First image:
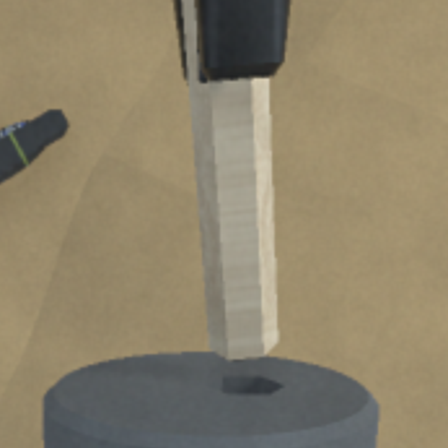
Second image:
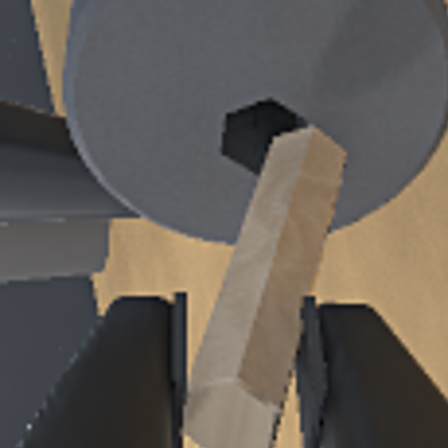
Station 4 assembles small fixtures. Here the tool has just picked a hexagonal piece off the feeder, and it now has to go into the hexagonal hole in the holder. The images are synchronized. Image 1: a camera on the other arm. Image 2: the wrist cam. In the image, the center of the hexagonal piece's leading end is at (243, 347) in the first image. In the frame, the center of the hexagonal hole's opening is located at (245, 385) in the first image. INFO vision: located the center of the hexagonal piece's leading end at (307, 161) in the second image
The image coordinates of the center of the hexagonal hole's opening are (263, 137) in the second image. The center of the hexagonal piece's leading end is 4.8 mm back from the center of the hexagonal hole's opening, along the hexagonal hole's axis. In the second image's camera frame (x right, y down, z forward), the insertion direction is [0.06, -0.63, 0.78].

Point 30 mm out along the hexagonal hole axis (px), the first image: (253, 189)
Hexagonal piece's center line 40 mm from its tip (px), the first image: (229, 91)
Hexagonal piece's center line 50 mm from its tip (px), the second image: (242, 375)
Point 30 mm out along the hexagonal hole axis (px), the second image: (274, 278)
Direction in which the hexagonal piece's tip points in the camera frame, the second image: [0.27, -0.50, 0.82]
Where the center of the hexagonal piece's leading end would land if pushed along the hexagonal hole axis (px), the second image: (304, 141)
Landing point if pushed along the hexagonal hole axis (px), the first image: (242, 376)
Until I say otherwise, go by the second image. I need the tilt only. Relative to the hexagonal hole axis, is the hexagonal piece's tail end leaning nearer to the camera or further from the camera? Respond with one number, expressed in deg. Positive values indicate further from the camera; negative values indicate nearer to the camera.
-9
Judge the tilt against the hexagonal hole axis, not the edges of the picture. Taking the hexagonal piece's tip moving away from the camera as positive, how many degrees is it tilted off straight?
9°
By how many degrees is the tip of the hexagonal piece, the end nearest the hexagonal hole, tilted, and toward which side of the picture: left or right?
11° to the right
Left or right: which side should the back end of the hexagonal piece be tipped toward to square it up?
Right
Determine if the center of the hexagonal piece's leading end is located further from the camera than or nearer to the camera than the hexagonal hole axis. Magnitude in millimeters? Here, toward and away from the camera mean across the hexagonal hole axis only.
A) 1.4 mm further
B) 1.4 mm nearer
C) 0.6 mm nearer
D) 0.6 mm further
A
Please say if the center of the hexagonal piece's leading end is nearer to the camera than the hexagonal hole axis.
No
